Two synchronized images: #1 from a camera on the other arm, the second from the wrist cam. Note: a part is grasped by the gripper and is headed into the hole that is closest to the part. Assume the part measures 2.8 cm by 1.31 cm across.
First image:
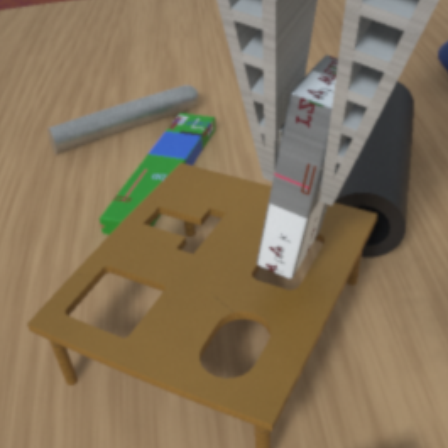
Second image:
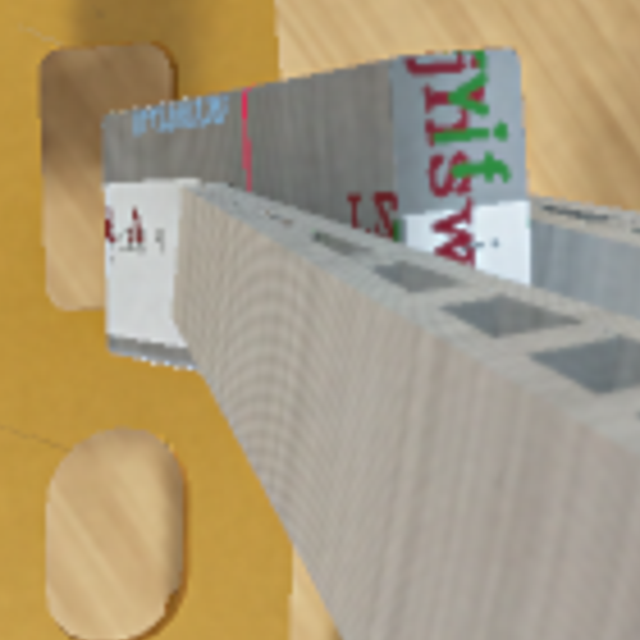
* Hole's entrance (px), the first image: [289, 256]
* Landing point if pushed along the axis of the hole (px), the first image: [288, 270]
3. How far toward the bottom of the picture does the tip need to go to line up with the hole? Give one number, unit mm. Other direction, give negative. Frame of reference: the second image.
-7
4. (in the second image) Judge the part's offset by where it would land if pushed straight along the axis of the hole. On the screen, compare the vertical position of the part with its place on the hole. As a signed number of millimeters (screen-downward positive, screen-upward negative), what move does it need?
-7 mm
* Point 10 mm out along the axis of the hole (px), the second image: [130, 172]
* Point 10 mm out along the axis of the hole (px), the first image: [290, 235]
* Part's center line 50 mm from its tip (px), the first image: [319, 126]
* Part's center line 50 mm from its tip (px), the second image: [369, 229]
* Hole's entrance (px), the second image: [113, 175]
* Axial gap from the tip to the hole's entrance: 11 mm
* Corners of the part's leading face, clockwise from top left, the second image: [100, 113], [202, 107], [209, 344], [106, 355]
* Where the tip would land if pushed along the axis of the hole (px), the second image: [135, 231]
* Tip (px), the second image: [156, 230]
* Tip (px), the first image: [289, 245]
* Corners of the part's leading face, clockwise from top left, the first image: [288, 215], [321, 228], [291, 279], [255, 264]
